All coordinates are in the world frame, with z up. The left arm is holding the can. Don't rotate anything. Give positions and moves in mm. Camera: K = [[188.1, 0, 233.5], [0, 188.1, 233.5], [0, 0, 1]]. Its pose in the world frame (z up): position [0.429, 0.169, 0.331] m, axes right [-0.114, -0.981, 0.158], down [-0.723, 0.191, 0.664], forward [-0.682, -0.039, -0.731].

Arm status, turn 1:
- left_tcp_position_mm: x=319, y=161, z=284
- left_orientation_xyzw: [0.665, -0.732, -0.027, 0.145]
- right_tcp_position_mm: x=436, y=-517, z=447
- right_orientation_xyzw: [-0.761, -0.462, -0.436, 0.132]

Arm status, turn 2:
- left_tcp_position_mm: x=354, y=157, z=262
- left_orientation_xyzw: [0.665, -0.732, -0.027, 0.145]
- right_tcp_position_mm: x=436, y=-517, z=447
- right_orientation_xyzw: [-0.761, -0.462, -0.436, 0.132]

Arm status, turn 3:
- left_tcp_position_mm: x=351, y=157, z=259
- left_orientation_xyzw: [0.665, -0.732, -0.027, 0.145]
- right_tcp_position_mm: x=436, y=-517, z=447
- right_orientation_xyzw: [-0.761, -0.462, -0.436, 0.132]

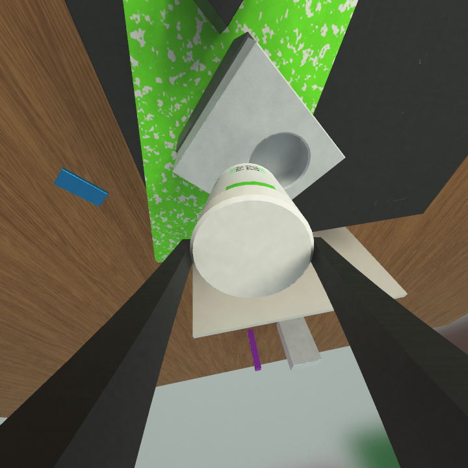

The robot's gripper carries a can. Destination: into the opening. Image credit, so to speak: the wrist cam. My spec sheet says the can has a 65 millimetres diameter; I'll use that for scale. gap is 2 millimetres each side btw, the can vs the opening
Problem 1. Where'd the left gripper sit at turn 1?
x=319, y=161, z=284

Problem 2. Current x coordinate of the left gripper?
351

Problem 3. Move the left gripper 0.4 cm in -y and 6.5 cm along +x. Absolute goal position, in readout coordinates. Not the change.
x=416, y=153, z=259
